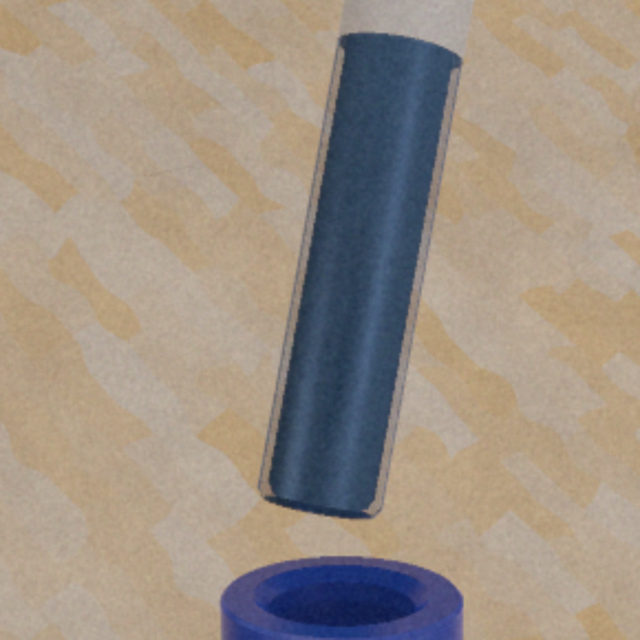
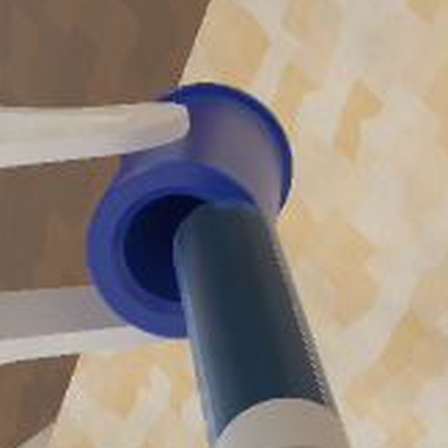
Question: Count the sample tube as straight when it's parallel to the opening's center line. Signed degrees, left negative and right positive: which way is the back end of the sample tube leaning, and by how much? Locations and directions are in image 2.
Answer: +12°
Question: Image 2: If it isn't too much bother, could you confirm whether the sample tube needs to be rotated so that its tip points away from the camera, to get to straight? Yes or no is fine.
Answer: Yes
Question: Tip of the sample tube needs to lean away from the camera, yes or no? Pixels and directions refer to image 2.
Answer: Yes
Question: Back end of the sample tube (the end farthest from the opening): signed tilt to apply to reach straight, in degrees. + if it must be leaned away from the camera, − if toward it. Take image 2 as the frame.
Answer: -6°
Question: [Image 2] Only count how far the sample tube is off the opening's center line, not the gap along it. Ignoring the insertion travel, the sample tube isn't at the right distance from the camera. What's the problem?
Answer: It's too close to the camera.
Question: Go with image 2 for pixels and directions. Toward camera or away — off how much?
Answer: 5 mm toward the camera.
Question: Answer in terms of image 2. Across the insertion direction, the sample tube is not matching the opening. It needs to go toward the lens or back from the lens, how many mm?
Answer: Back from the lens, 5 mm.
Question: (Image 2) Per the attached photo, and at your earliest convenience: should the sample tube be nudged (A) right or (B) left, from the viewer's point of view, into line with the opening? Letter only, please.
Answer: B
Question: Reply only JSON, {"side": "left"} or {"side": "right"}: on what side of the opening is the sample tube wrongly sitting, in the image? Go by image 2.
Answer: {"side": "right"}
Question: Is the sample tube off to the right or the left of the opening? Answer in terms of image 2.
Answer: It's off to the right.
